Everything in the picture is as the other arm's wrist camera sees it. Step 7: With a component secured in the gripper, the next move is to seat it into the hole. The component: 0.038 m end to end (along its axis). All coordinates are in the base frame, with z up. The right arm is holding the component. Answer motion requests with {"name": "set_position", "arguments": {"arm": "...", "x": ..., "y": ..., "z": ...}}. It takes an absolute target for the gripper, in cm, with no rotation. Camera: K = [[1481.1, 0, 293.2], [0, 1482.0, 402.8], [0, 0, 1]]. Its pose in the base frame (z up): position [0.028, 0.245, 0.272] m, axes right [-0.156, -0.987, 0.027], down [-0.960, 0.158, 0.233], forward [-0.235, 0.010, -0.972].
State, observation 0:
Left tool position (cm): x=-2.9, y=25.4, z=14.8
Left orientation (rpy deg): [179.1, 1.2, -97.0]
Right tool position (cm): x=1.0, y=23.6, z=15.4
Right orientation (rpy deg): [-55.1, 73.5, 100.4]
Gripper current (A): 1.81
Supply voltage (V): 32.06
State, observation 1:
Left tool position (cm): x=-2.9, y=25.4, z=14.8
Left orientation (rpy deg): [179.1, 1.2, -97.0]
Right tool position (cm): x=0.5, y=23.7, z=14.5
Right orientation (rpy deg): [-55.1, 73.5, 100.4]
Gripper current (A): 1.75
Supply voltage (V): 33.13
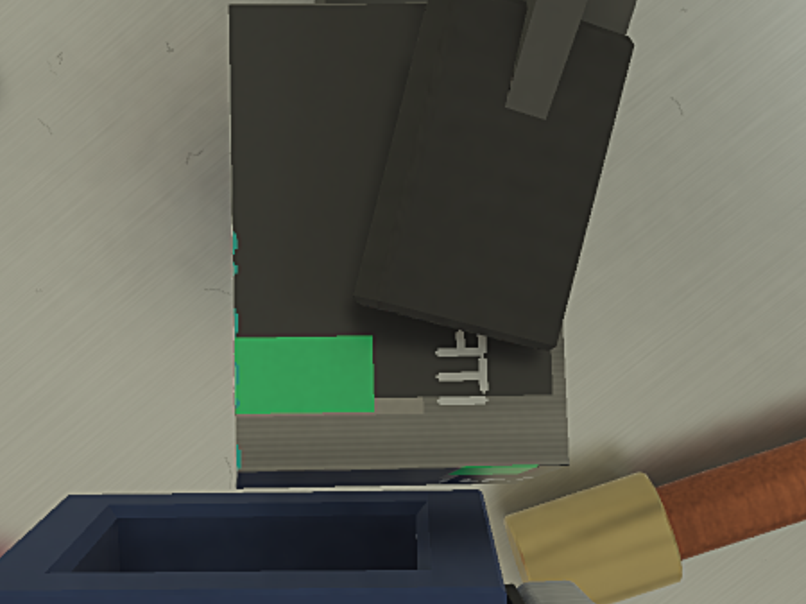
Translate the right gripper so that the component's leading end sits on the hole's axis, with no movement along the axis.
{"name": "set_position", "arguments": {"arm": "right", "x": 0.6, "y": 24.9, "z": 14.3}}
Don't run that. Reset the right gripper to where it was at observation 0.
{"name": "set_position", "arguments": {"arm": "right", "x": 1.0, "y": 23.6, "z": 15.4}}
